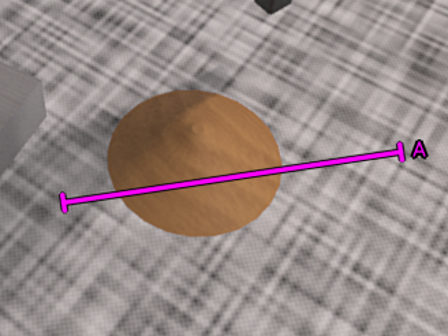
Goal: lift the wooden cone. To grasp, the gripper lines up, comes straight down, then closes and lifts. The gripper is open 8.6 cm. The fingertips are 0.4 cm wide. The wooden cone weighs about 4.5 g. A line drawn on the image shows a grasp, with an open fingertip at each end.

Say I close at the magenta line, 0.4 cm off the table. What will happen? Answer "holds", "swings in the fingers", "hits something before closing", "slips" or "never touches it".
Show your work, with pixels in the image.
Open fingertips: (63, 202) and (400, 151)
Way in: clear.
The fingers overlap it by 0.6 cm from their tips.
They meet a corner or a slope.
That's too steep for friction to hold.
Answer: slips
